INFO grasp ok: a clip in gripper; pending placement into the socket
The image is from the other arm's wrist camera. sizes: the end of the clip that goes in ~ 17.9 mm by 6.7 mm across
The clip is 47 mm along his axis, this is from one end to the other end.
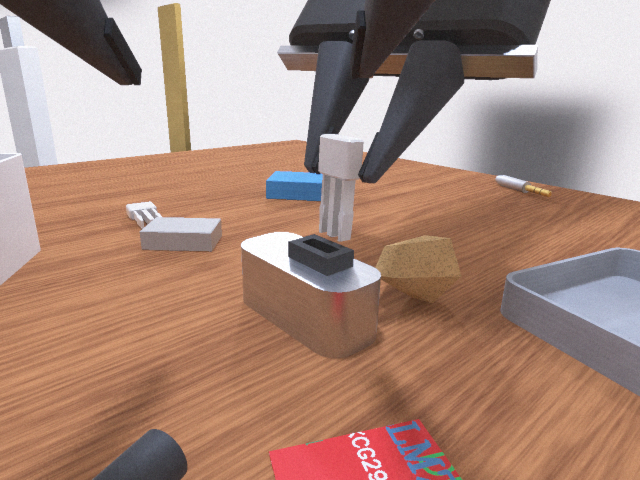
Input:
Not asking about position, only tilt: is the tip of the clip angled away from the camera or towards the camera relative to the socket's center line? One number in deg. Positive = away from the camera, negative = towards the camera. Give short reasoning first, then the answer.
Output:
Tip at [334, 235]
30 mm back along its center line: [339, 173]
If it were straight, that would be at [336, 173]
The difference has a component of 0.4 px away from the camera
At about 0.46 px/mm, that's 0.4 / 0.46 = 0.9 mm
Its rear end leans asin(0.9 / 30) = 2° that way, so its tip points towards the camera
=> -2

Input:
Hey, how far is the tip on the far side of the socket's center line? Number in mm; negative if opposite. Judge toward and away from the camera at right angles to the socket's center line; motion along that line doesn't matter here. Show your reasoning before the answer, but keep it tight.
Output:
Tip at [334, 235], socket at [320, 245]
Gap along the axis ≈ 2.7 mm
Pushed straight in, it lands at [334, 241]
Its miss has a component of 4.9 px away from the camera
Scale that way ≈ 0.75 px/mm
Offset = 4.9 / 0.75 = 6.5 mm
=> 6.5

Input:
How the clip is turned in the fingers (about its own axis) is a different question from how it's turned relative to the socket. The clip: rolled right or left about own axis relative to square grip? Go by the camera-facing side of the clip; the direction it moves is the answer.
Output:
Left
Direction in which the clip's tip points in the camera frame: [-0.05, 0.95, 0.31]
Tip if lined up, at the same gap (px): [320, 240]
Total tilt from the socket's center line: 3°
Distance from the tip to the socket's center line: 9.2 mm
